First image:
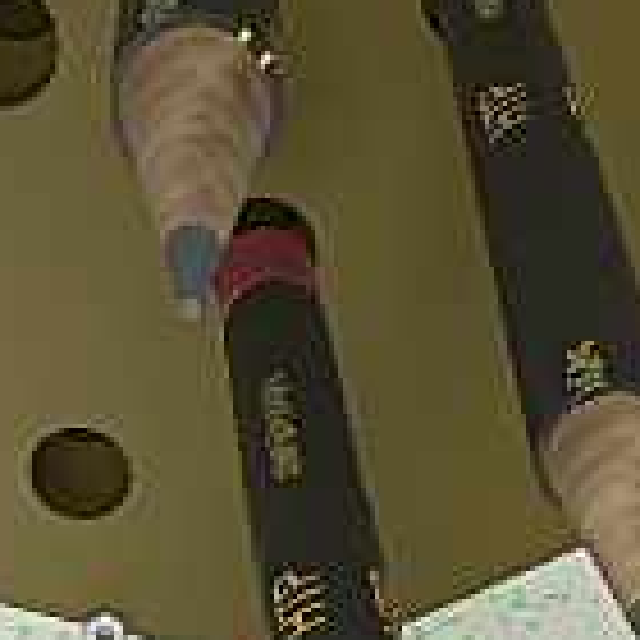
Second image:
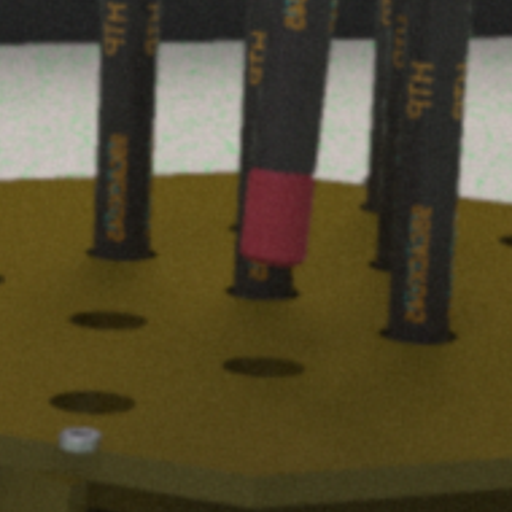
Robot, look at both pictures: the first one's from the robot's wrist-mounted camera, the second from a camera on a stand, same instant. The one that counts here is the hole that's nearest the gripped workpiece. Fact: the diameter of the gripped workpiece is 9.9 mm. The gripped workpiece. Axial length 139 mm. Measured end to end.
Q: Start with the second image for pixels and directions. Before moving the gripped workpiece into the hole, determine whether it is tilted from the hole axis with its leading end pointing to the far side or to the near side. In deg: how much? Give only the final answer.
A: Near side, 5°

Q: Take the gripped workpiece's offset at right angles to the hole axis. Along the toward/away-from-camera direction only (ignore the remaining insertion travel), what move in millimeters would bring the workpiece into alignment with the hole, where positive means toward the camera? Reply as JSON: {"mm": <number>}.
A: {"mm": 5}

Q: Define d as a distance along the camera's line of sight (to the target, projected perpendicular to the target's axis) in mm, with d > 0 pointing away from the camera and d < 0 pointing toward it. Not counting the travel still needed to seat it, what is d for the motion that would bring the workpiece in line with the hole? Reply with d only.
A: -5

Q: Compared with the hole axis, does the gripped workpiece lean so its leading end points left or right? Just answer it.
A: Left

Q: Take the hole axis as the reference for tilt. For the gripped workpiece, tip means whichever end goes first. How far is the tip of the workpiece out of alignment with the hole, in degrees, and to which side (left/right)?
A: 4 degrees, left
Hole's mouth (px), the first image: (261, 255)
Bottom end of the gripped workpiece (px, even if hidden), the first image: (264, 275)
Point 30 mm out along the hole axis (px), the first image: (264, 399)
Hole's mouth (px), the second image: (263, 367)
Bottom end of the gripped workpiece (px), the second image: (272, 262)
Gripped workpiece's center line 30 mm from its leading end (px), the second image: (295, 61)
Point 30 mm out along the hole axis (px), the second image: (273, 169)
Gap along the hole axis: 15 mm
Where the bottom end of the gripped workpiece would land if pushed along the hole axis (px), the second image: (267, 358)
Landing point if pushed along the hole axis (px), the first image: (262, 208)
